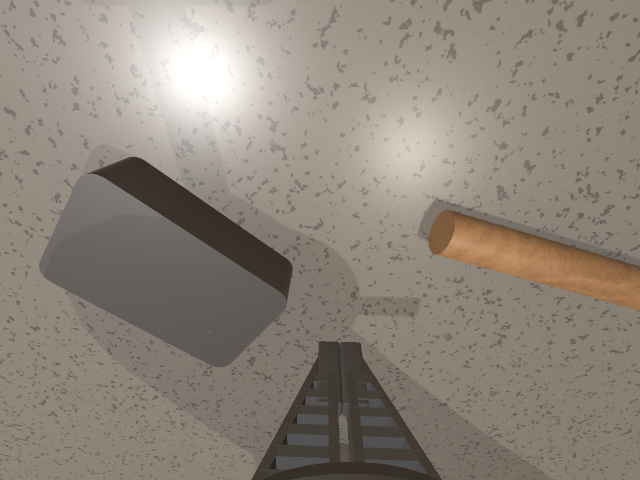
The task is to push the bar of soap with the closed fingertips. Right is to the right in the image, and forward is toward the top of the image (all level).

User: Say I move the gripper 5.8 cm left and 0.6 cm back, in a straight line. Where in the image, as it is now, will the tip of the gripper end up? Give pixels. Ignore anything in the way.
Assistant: [213, 355]

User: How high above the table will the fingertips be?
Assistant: 2.0 cm

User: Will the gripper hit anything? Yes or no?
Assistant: Yes
